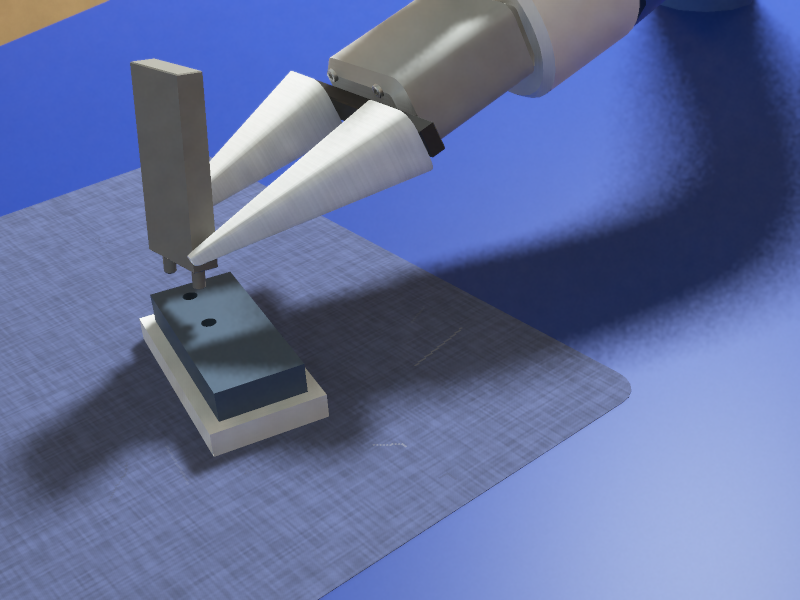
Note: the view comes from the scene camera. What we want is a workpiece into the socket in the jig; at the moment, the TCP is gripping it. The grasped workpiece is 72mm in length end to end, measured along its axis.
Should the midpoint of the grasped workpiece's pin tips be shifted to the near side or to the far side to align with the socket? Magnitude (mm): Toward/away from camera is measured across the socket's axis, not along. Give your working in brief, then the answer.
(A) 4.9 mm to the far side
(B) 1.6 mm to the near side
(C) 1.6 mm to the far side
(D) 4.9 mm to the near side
Tip at [184, 280], socket at [199, 309]
Gap along the axis ≈ 9.4 mm
Pushed straight in, it lands at [189, 303]
Its miss has a component of 7.3 px to the far side
Scale that way ≈ 1.48 px/mm
Offset = 7.3 / 1.48 = 4.9 mm
So: D

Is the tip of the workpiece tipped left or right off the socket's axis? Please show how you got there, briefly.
Tip at [184, 280]
50 mm back along its center line: [171, 135]
If it were straight, that would be at [160, 144]
The difference has a component of 12.8 px right
At about 3.18 px/mm, that's 12.8 / 3.18 = 4.0 mm
Its rear end leans asin(4.0 / 50) = 5° that way, so its tip points left
So: left

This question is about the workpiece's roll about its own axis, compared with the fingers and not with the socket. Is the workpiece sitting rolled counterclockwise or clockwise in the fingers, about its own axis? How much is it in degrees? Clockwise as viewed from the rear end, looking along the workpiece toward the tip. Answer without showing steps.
10° counterclockwise

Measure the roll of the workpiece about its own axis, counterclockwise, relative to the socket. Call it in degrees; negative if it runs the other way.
+12

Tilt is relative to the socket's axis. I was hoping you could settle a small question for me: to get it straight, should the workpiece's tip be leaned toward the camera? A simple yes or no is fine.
No

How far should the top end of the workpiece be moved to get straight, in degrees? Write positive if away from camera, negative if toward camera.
-9°

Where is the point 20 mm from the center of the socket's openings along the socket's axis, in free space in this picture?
[190, 258]

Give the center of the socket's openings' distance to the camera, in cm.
38.3 cm

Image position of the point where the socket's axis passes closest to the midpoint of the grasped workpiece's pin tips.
[195, 285]

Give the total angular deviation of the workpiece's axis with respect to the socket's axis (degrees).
10
